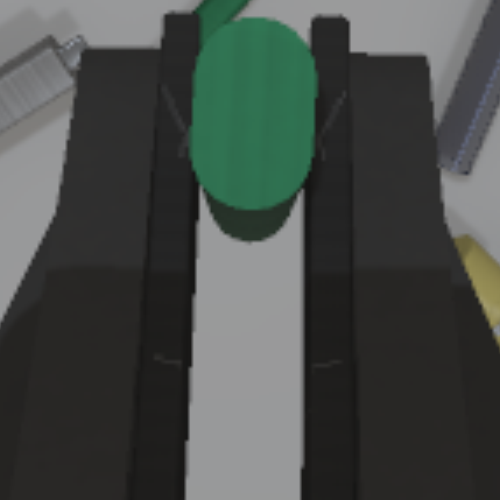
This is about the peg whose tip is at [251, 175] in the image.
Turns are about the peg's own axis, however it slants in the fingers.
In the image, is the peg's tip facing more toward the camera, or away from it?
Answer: away

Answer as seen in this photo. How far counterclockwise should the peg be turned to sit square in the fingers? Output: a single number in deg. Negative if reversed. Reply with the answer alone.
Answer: 2

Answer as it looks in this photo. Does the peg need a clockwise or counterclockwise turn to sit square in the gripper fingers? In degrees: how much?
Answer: counterclockwise, 2°
